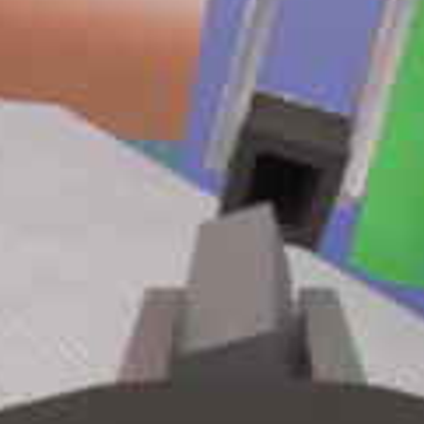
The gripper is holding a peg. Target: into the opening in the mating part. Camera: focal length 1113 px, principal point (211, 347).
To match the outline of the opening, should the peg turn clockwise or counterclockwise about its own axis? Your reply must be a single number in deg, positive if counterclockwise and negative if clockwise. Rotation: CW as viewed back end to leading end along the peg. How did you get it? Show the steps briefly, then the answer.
Across its leading end, its midline runs from (209, 258) to (281, 237)
Matched to the opening, that would run from (209, 237) to (280, 258)
So it's rolled about 34° counterclockwise
So: -34

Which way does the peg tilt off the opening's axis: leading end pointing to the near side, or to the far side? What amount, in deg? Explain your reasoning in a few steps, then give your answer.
If it were straight, the peg would be seen about 22° from end-on
It's seen about 15° from end-on
Its back end leans 22 - 15 = 7° to the near side, so its leading end points to the far side
So: far side, 7°

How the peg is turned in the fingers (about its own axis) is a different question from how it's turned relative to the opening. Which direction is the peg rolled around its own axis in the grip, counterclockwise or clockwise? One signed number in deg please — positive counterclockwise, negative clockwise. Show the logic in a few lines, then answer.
Across its leading end, its midline runs from (209, 258) to (281, 237)
Square in the fingers, that would run from (208, 247) to (282, 247)
So it's rolled about 17° counterclockwise
So: +17
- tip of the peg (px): (245, 247)
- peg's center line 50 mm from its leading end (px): (241, 328)
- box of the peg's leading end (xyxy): [198, 202, 291, 291]
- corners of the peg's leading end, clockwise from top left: (198, 223), (270, 202), (291, 271), (220, 291)
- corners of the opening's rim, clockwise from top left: (259, 149), (324, 169), (303, 230), (239, 211)
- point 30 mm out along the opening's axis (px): (278, 236)
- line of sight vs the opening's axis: 19°

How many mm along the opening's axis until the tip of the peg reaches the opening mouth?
Hard to tell at this size: roughly 20 to 48 mm. A closer look would help.
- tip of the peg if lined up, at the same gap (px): (277, 254)
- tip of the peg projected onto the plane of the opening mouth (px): (253, 185)
